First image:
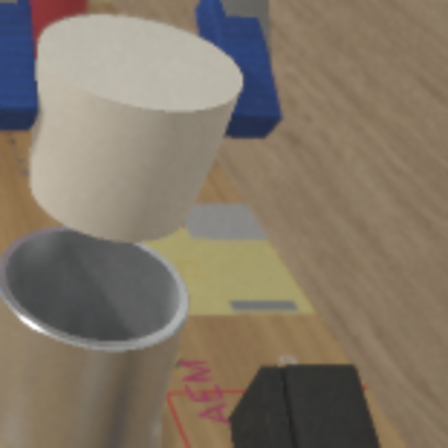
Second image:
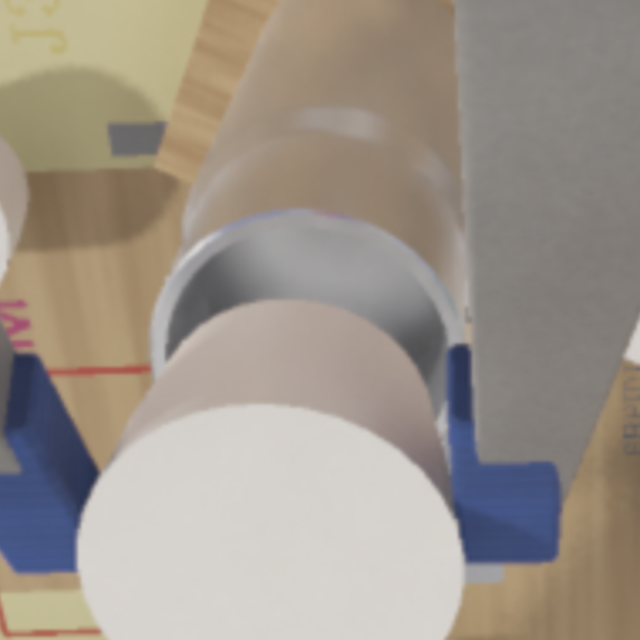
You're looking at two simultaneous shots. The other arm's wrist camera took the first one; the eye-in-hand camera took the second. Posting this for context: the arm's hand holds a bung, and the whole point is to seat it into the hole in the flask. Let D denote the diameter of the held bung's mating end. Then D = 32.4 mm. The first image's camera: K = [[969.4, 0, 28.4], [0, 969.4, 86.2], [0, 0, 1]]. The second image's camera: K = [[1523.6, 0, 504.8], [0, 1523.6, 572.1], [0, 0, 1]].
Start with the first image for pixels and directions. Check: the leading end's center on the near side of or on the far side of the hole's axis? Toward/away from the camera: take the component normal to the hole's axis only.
Far side
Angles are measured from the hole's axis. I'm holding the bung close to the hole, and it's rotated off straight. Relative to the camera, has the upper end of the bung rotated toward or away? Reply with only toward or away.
toward
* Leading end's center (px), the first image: [109, 192]
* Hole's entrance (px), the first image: [93, 281]
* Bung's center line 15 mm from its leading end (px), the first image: [126, 120]
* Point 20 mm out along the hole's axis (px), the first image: [111, 190]
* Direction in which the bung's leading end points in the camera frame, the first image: [-0.15, 0.87, 0.46]
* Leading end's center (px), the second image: [295, 426]
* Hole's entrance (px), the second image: [309, 364]
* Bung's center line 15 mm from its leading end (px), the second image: [283, 502]
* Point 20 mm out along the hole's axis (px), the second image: [293, 445]
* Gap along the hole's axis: 19 mm
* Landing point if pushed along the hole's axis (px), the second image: [310, 352]
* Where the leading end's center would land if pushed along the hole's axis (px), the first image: [92, 276]
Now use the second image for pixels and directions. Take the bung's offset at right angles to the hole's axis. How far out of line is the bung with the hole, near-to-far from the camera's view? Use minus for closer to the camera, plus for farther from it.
-2 mm
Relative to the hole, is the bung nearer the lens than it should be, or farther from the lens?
Nearer
